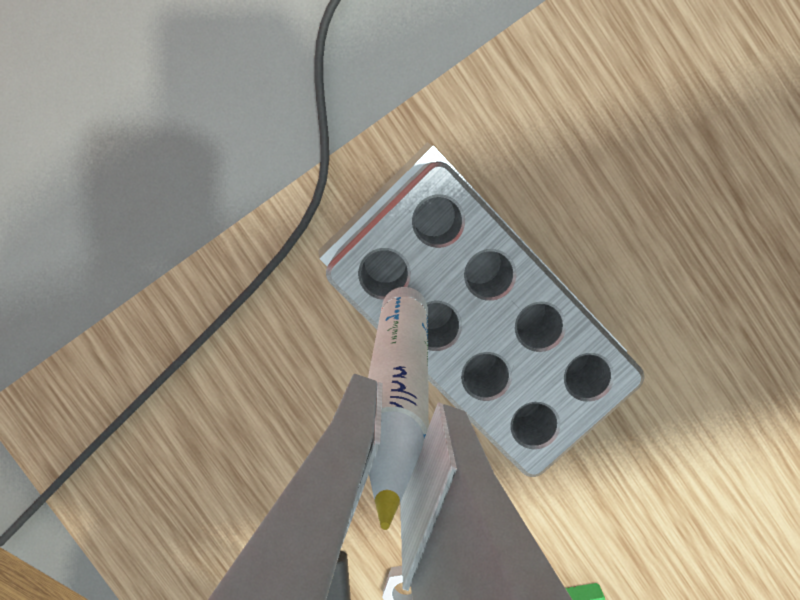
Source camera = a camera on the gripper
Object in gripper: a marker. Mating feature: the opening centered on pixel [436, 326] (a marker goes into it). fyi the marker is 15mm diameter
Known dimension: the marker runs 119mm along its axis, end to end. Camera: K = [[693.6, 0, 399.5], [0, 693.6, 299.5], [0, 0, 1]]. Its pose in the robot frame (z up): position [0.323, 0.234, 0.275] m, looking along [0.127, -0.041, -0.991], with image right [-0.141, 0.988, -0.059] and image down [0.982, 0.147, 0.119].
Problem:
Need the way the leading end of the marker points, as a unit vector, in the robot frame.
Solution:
[-0.17, -0.05, -0.98]
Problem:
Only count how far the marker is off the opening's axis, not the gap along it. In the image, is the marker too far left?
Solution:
Yes
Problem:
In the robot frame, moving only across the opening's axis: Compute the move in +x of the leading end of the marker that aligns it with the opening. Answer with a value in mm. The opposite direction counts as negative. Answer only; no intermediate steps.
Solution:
+5.3
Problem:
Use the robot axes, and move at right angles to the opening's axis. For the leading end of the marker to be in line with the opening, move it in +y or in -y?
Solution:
+y
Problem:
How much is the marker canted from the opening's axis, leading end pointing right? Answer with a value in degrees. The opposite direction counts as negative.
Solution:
+2.5
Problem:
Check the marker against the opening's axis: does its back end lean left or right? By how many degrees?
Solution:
2.5° left
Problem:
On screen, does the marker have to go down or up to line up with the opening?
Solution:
Down
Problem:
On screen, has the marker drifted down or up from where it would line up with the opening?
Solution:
Up
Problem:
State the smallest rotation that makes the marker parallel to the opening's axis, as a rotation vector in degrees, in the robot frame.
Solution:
[-2, -6, 1]
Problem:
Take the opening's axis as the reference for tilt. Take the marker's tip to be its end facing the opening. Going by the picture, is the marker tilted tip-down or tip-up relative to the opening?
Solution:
tip-up
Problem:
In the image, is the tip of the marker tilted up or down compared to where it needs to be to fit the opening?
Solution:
up
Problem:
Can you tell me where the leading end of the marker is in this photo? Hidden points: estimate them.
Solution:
(404, 307)
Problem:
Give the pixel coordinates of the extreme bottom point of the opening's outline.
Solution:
(436, 348)
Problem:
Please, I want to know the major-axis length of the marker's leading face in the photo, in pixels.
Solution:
39
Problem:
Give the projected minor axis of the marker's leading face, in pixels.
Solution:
37
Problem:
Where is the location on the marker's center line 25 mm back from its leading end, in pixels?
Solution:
(402, 333)
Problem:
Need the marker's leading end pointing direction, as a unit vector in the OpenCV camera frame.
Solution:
[0.03, -0.29, 0.96]
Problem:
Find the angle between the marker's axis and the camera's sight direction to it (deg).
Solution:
17.8
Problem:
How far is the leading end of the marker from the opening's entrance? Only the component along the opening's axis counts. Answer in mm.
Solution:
Unclear when looking along the axis: probably 0 to 21 mm. A look from the side would help.
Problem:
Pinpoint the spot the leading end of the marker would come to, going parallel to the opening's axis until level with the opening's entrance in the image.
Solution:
(404, 306)
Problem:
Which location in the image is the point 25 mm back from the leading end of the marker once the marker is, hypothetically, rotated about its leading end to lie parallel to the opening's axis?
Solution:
(406, 325)
